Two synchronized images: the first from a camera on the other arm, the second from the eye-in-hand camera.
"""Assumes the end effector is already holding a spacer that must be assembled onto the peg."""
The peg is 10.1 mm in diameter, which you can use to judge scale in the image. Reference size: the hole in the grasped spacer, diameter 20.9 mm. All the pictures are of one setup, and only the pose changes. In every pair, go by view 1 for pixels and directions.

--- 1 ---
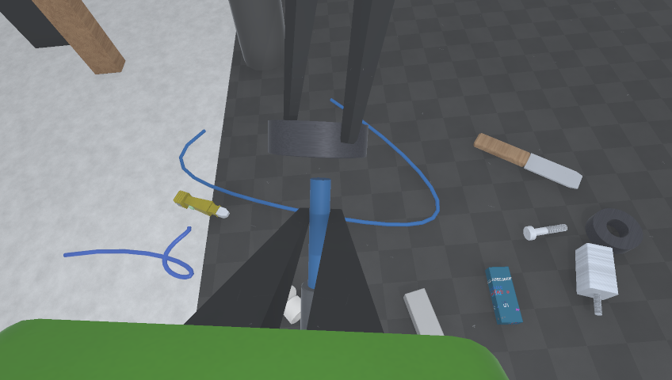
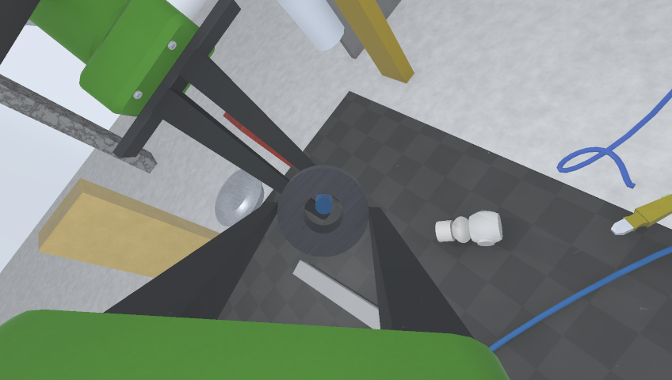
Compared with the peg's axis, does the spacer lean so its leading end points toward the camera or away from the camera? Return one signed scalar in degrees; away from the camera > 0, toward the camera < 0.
0
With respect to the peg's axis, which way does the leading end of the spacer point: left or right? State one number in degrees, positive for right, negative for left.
0
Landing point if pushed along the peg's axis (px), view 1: (317, 179)
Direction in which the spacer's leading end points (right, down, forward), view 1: [-0.04, 0.98, 0.18]

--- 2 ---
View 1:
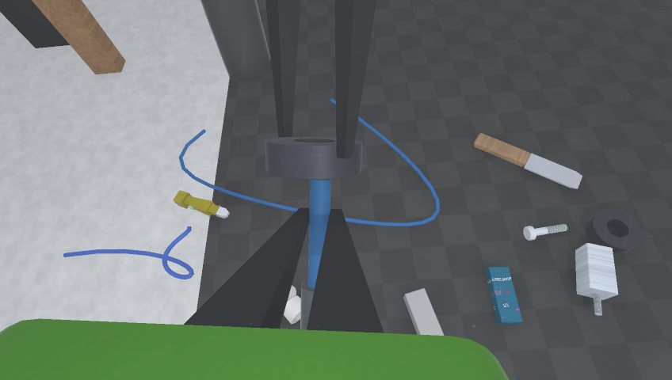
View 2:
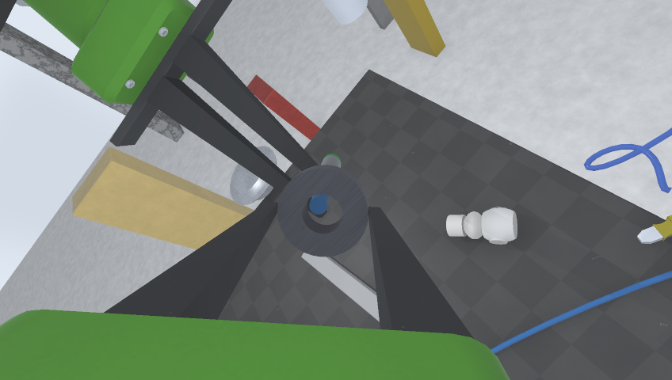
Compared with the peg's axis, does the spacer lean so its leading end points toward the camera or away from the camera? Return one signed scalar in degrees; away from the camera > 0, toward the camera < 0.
+4
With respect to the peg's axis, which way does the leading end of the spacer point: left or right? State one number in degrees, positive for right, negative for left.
+1
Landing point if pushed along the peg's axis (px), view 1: (313, 177)
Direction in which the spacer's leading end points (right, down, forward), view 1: [-0.02, 0.97, 0.25]

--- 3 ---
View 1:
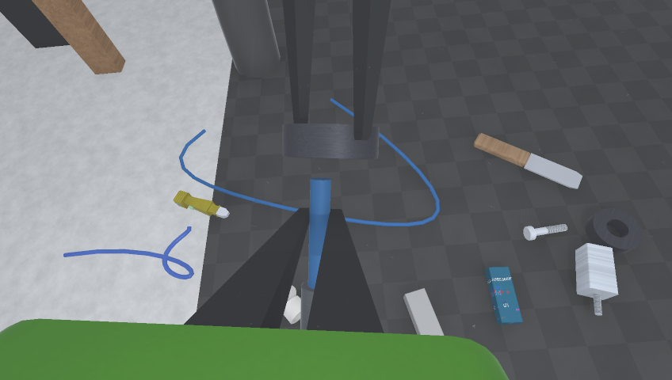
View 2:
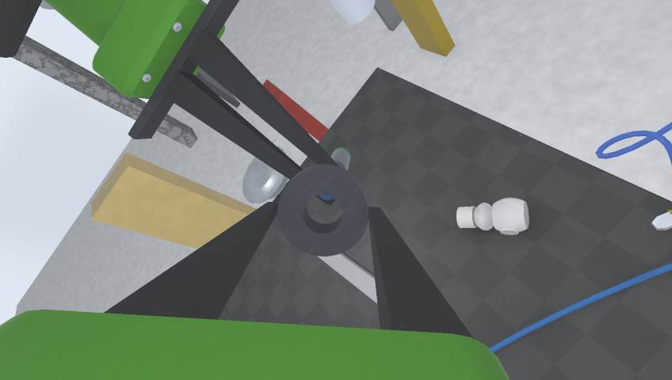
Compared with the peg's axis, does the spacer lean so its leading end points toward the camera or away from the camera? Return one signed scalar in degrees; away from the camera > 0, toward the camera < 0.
-2
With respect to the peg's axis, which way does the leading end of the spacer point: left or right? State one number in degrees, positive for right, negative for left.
+1
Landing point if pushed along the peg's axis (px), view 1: (329, 178)
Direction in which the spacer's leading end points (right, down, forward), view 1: [-0.03, 0.99, 0.16]

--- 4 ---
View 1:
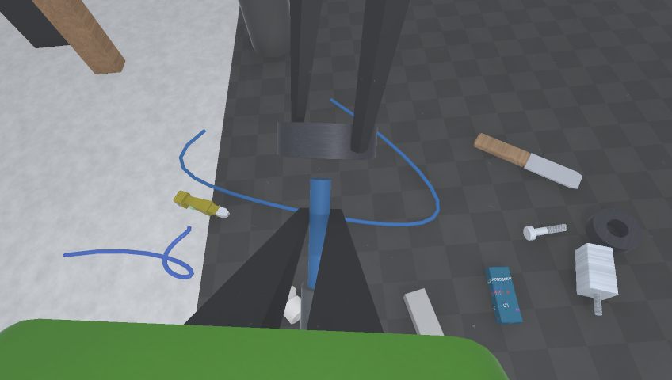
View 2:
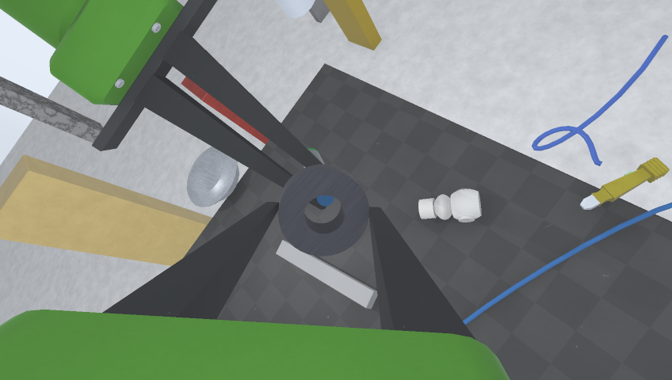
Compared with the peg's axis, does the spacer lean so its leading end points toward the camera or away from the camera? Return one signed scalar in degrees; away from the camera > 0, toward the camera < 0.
0
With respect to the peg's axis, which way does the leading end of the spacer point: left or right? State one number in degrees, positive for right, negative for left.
0
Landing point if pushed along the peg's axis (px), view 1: (326, 179)
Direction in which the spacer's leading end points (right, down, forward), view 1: [-0.04, 0.98, 0.18]
